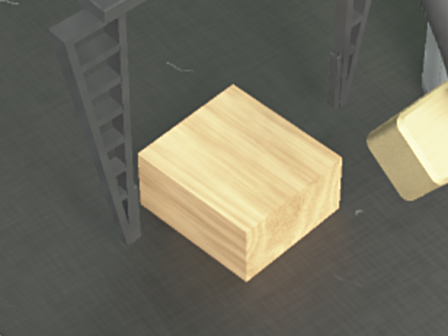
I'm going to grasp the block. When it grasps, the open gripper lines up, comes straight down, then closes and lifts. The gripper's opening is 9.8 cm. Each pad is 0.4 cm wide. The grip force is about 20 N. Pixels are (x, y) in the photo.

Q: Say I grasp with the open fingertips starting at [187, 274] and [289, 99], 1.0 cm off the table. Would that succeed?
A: Yes.
